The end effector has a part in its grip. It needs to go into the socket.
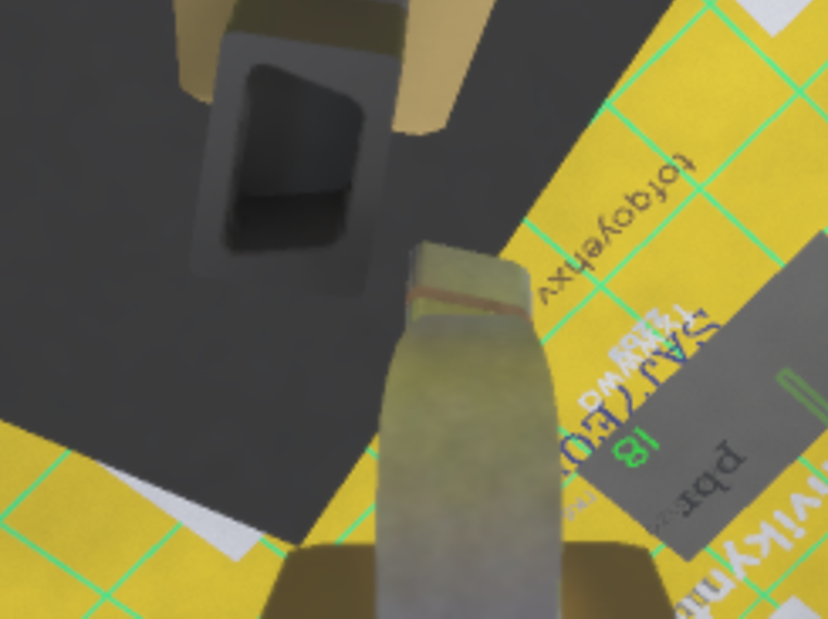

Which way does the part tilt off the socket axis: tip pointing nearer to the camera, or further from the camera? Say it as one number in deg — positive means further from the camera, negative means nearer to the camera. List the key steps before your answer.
If it were straight, the part would be seen about 31° from end-on
It's seen about 34° from end-on
Its tail end leans 34 - 31 = 3° further from the camera, so its tip points nearer to the camera
Answer: -3
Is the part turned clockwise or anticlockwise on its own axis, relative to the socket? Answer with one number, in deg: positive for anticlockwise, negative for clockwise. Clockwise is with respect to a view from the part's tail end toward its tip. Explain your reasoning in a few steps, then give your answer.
Across its tip, its midline runs from (413, 330) to (526, 330)
Matched to the socket, that would run from (414, 322) to (525, 338)
So it's rolled about 9° anticlockwise
Answer: 9
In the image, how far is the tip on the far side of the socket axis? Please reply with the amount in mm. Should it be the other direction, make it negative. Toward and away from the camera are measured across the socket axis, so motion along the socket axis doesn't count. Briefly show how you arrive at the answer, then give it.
Tip at (470, 330), socket at (294, 167)
Gap along the axis ≈ 6.0 mm
Pushed straight in, it lands at (470, 281)
Its miss has a component of 96.1 px further from the camera
Scale that way ≈ 13.85 px/mm
Offset = 96.1 / 13.85 = 6.9 mm
Answer: 6.9
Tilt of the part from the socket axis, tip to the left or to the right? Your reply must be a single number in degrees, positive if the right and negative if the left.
0
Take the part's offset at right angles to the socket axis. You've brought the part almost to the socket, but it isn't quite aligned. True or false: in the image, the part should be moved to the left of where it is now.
True
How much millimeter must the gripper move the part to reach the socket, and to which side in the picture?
12.3 mm to the left
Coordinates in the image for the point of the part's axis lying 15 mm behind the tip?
(469, 491)
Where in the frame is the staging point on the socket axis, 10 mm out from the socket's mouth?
(276, 244)
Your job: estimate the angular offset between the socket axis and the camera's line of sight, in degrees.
27
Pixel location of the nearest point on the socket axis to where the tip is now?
(284, 211)
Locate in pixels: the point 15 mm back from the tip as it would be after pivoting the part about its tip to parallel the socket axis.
(468, 479)
